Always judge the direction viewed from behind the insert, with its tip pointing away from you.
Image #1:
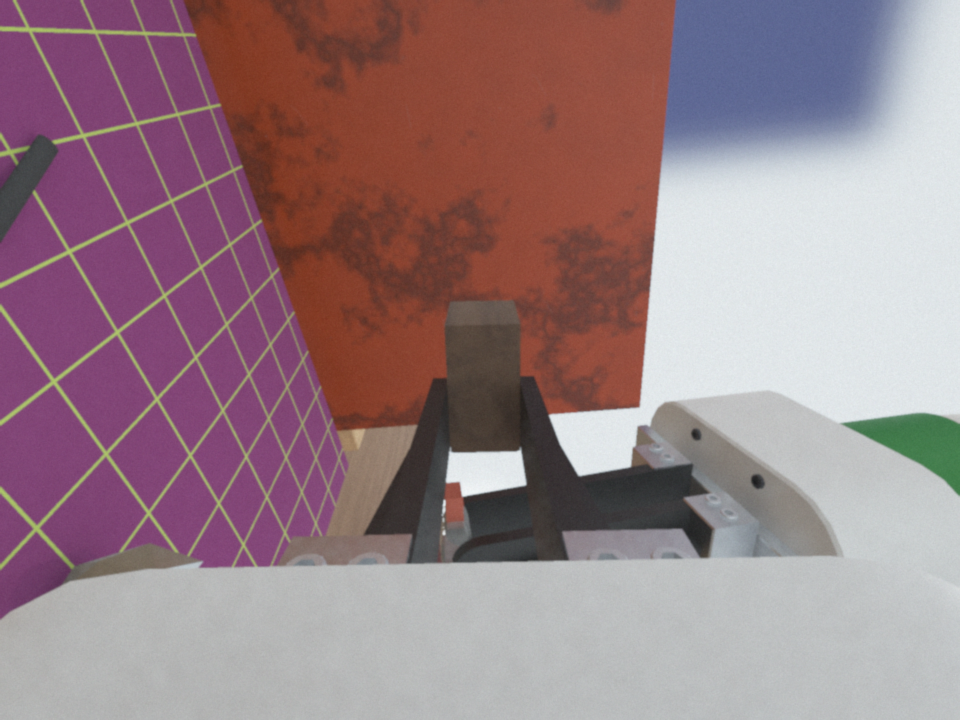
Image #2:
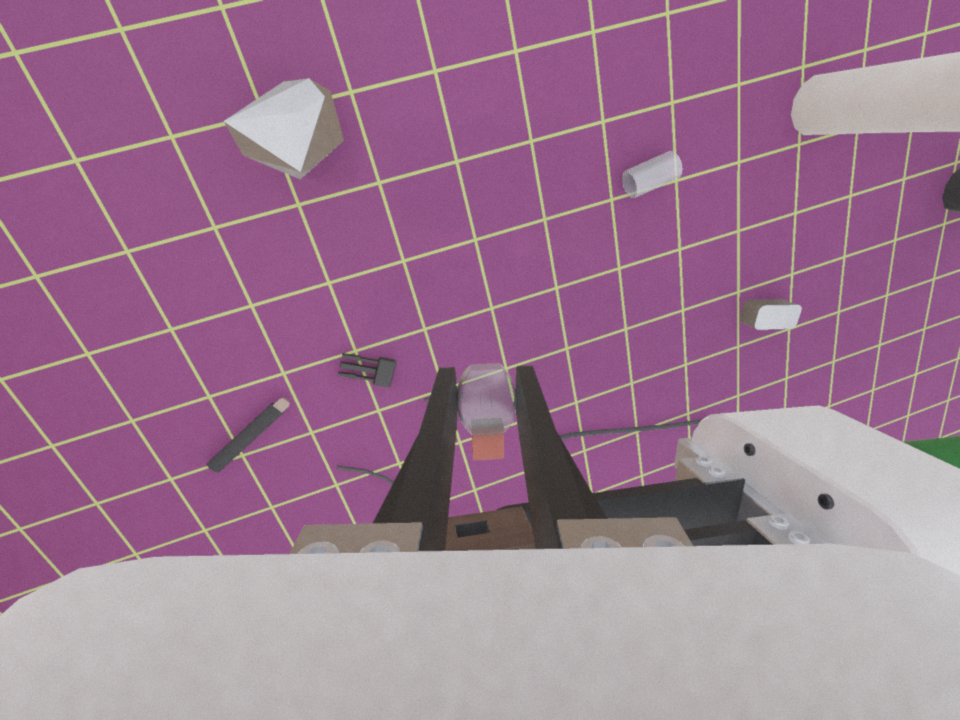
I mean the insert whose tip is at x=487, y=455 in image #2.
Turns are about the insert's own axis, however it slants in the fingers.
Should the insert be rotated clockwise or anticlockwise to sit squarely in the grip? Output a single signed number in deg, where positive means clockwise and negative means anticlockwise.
4.2
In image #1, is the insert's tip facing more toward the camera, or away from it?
toward
